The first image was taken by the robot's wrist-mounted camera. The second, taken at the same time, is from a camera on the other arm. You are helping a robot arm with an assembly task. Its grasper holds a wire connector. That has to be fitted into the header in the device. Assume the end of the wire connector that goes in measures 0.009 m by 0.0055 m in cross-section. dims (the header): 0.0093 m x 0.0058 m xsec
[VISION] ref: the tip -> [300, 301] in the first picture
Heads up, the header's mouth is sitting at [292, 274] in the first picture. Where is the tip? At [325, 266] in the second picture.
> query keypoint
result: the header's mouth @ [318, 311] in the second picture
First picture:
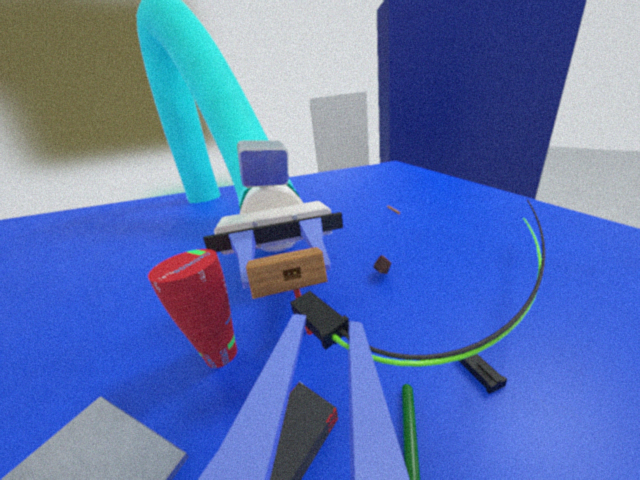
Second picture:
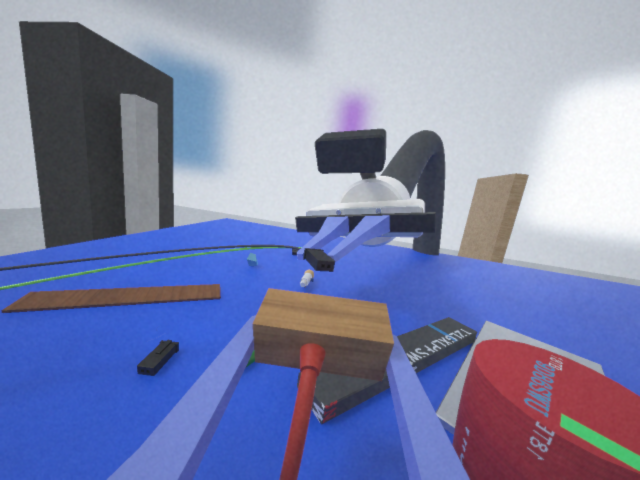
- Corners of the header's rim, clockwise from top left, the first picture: [282, 270], [300, 266], [302, 277], [284, 281]
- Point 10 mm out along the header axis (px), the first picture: [294, 279]
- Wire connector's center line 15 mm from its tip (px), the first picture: [325, 323]
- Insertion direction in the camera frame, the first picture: [-0.20, -0.12, 0.97]
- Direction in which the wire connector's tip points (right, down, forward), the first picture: [-0.60, -0.29, 0.75]
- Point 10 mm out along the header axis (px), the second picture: [321, 292]
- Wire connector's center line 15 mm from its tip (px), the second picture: [316, 257]
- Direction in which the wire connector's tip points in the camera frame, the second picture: [0.31, 0.22, -0.92]
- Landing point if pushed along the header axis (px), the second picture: [318, 316]
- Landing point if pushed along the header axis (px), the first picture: [293, 278]

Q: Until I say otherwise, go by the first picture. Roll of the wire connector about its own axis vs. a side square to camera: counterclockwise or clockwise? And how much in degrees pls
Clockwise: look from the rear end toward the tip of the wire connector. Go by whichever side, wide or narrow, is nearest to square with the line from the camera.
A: 26° clockwise

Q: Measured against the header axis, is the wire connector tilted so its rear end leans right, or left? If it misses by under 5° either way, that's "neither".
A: Right

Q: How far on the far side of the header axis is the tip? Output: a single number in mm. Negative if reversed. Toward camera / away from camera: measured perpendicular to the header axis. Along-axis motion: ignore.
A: 2.1

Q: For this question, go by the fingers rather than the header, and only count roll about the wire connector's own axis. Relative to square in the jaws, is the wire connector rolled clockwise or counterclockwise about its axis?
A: Counterclockwise

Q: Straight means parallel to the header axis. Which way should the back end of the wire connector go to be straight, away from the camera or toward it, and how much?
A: Toward the camera, 20 degrees.

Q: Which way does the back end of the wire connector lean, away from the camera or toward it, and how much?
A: Away from the camera, 20 degrees.

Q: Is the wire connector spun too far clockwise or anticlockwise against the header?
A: anticlockwise

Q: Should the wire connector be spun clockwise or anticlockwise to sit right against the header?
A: clockwise

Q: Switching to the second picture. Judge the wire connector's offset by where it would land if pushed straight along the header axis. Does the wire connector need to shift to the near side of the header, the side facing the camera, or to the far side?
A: near

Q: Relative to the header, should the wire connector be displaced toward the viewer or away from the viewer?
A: Toward the viewer
